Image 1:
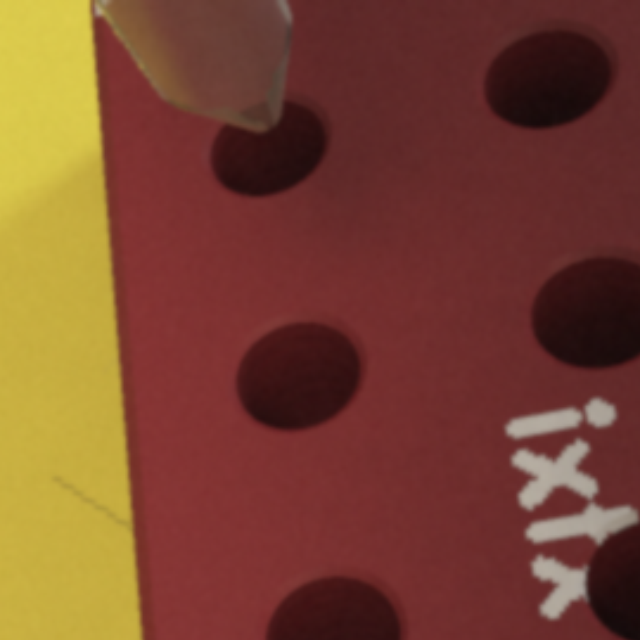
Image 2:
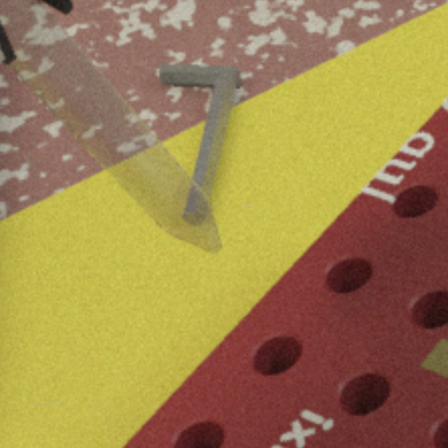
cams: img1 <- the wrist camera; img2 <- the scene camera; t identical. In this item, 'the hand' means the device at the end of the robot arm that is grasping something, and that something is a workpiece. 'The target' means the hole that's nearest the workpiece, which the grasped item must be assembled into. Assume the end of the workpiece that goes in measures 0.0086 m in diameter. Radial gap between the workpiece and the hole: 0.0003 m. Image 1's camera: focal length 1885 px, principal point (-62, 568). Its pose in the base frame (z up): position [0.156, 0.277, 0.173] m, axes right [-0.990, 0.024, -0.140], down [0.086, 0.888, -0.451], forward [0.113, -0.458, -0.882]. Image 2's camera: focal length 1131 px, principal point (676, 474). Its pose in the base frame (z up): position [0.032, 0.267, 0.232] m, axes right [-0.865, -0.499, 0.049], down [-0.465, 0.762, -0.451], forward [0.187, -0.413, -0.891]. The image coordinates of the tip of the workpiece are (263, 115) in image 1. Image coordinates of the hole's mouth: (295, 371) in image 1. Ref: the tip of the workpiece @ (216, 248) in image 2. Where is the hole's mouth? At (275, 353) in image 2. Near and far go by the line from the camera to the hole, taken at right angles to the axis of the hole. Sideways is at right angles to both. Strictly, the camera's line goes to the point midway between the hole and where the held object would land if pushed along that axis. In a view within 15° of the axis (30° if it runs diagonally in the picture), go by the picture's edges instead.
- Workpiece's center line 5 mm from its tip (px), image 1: (235, 70)
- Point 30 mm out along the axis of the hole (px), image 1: (202, 116)
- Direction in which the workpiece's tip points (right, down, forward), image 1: [0.47, 0.33, 0.82]
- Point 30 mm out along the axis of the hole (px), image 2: (196, 236)
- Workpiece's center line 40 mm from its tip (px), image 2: (32, 42)
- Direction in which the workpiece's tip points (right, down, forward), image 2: [0.29, 0.53, 0.80]
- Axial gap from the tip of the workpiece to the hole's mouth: 28.5 mm
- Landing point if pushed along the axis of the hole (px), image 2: (290, 358)
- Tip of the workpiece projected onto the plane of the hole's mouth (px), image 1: (341, 359)
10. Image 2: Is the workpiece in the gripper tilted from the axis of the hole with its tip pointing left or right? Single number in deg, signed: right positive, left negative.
+7
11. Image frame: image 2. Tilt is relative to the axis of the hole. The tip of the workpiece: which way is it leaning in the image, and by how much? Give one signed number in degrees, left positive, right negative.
-7°
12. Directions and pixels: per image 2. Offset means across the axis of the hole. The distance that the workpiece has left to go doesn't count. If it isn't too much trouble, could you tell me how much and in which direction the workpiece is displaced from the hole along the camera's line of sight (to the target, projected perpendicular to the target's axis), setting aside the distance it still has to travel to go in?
3.0 mm toward the camera
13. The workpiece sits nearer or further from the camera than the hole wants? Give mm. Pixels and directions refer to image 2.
Nearer, 3.0 mm.
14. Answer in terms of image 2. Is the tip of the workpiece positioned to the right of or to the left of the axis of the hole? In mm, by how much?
Right, 1.6 mm
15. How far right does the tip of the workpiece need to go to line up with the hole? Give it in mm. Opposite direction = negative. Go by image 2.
-1.6
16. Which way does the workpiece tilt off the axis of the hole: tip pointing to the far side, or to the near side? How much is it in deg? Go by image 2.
Near side, 6°
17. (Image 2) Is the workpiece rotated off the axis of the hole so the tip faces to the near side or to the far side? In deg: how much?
Near side, 6°
